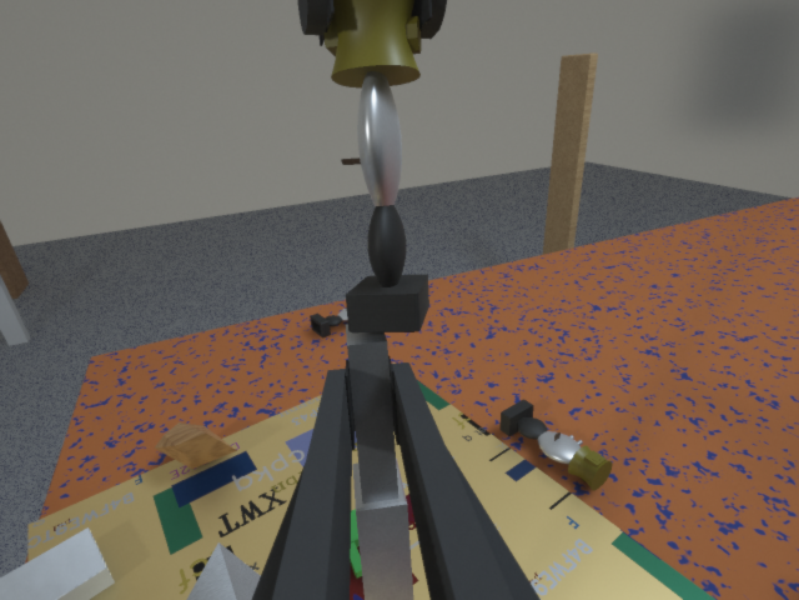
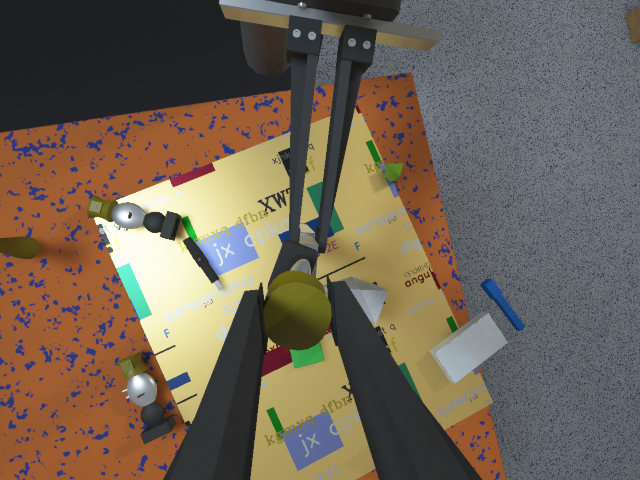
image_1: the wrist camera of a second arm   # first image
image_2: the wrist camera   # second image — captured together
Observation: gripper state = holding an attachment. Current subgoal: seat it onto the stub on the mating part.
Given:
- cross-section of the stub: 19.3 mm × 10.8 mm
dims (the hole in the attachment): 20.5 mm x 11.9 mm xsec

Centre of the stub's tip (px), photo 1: [365, 332]
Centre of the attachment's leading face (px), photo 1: [392, 318]
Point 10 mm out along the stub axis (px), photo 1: [362, 298]
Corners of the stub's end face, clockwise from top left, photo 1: [345, 324], [380, 321], [387, 341], [347, 345]
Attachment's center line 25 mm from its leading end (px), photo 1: [386, 233]
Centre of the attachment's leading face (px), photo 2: [292, 267]
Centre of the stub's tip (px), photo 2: [307, 260]
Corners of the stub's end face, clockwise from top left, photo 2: [299, 243], [318, 244], [315, 277], [297, 276]
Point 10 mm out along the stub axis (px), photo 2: [309, 263]
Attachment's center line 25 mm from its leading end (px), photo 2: [293, 277]
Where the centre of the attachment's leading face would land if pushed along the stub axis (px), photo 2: [292, 266]
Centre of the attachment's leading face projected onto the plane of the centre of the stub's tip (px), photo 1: [392, 325]

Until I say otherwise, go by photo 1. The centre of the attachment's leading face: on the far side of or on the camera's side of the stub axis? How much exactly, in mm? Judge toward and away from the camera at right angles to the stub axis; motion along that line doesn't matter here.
5 mm to the far side

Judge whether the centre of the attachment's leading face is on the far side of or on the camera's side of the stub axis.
Far side

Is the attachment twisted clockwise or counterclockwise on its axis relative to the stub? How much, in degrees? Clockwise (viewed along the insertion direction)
17° clockwise

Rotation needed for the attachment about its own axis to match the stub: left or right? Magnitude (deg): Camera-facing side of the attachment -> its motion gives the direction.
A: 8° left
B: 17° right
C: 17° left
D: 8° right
B

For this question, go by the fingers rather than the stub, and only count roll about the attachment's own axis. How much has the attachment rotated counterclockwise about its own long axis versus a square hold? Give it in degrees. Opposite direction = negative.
-26

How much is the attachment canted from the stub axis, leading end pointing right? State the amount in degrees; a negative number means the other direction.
0
